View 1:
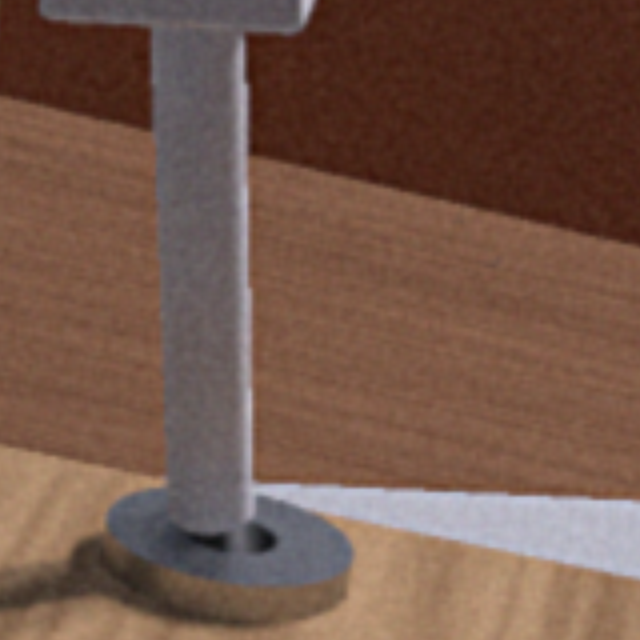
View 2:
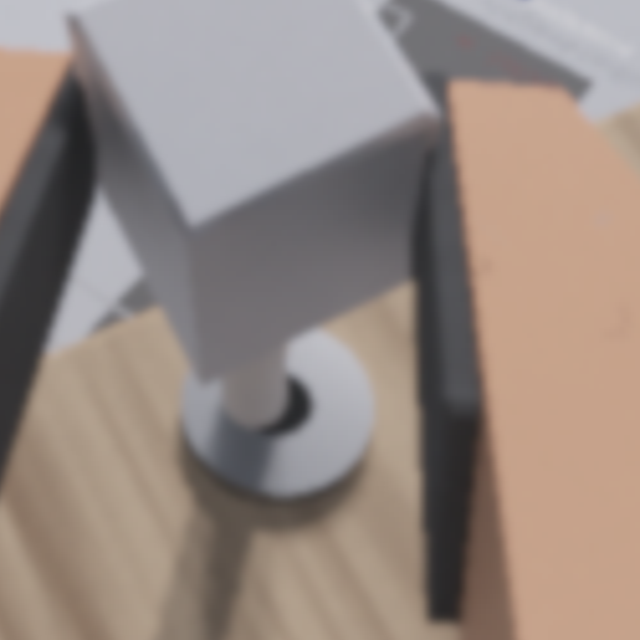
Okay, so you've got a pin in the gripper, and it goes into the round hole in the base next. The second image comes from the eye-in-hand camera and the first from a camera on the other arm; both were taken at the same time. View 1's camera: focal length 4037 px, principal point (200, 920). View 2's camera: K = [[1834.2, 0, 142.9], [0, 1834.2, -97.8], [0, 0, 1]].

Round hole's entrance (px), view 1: (230, 534)
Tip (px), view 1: (210, 511)
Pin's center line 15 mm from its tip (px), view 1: (203, 269)
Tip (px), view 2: (253, 394)
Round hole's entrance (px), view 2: (277, 403)
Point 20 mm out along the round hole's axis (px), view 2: (290, 249)
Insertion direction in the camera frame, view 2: [0.01, 0.70, 0.72]
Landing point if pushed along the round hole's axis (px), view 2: (253, 399)
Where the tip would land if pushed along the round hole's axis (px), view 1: (208, 523)
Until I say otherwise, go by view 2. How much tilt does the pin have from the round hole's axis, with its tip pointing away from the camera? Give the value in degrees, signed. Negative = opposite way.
13.3
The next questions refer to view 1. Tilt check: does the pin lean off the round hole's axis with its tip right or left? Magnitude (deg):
9.3° right
